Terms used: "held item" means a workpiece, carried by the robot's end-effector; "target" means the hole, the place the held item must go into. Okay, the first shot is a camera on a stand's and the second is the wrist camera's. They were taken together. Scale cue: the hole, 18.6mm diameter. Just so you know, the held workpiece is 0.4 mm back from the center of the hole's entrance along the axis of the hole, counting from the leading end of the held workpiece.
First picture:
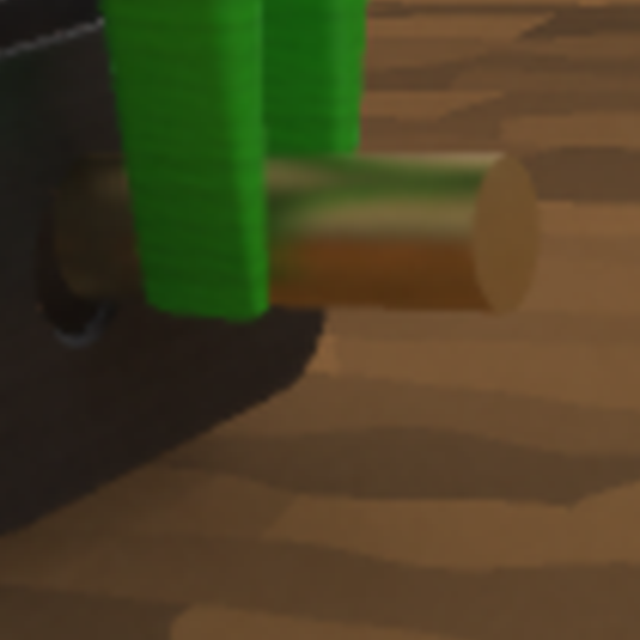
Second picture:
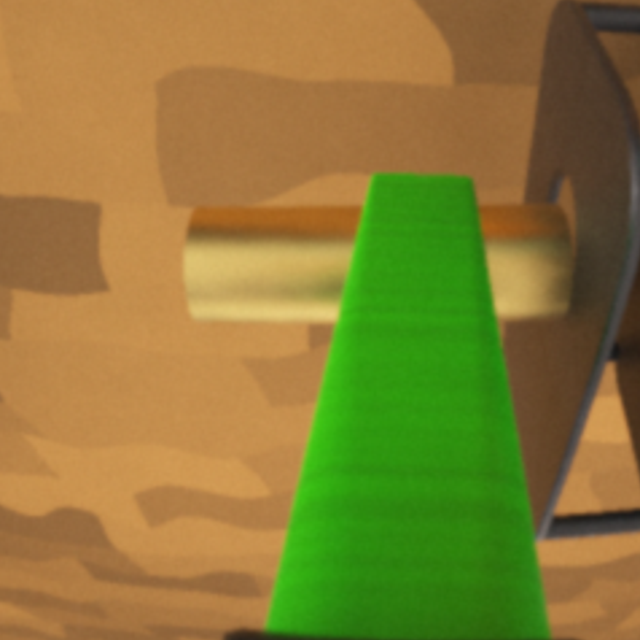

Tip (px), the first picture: (94, 226)
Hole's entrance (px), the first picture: (82, 259)
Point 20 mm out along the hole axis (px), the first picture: (228, 268)
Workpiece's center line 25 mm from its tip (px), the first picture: (277, 230)
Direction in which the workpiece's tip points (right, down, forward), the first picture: [-0.89, -0.04, 0.45]
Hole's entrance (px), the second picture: (558, 234)
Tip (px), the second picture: (557, 261)
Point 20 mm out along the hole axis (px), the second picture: (429, 233)
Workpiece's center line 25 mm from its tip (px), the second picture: (393, 264)
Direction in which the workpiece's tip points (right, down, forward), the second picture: [1.00, -0.01, 0.08]
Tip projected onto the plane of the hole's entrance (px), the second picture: (560, 261)
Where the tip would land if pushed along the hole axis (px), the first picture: (91, 226)

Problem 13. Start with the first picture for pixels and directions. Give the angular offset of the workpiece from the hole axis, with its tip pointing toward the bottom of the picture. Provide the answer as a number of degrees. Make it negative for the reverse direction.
2

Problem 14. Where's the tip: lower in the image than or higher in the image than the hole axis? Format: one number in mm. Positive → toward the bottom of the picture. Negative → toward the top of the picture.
-3.9
